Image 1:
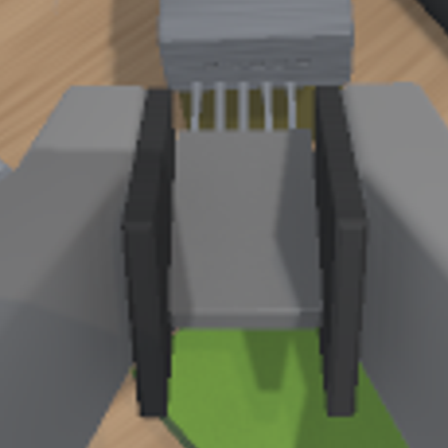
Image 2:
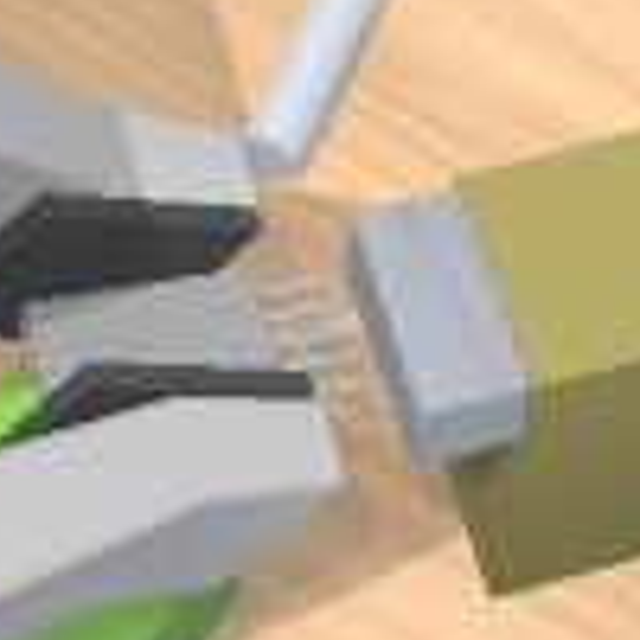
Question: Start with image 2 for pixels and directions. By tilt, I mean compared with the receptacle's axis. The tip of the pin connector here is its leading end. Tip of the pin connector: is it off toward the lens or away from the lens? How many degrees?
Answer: Away from the lens, 10°

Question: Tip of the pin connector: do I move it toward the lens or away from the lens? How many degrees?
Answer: Toward the lens, 10°

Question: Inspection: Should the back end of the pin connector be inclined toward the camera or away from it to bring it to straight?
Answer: The back end should be inclined 10° away from the camera.

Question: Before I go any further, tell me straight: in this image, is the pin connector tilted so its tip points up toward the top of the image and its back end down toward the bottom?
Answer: No

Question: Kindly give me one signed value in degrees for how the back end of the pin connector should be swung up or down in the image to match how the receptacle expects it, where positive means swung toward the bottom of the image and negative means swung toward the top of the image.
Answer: +5°

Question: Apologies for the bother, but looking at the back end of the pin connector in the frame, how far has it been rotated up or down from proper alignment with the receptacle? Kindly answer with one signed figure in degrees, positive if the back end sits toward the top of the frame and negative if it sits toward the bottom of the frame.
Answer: +5°

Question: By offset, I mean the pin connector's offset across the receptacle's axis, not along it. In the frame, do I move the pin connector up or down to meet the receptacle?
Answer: down
